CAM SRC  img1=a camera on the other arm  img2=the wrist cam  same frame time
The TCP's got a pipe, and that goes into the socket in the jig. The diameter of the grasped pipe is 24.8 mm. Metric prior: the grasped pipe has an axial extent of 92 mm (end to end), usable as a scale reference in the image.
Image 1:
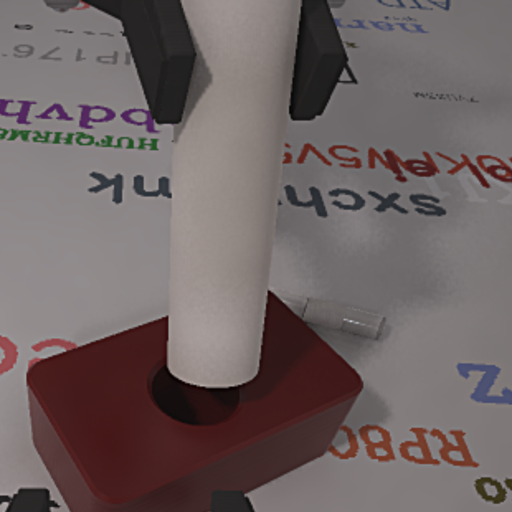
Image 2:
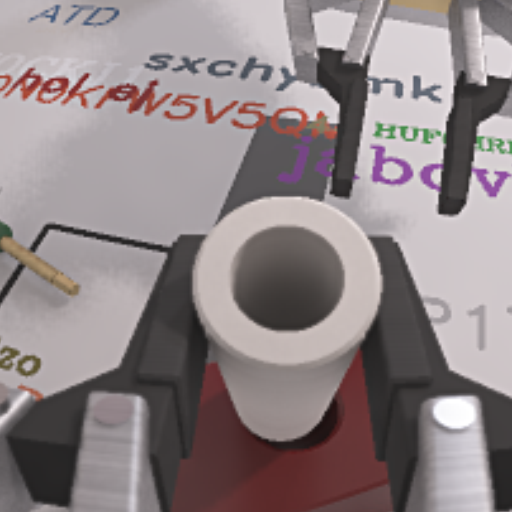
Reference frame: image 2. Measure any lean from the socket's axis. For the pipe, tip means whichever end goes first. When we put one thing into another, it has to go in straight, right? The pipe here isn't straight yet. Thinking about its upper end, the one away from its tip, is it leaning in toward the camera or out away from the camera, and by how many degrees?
In toward the camera, 19.7 degrees.
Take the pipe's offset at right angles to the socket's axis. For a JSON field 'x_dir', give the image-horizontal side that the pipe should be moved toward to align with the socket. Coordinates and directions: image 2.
right
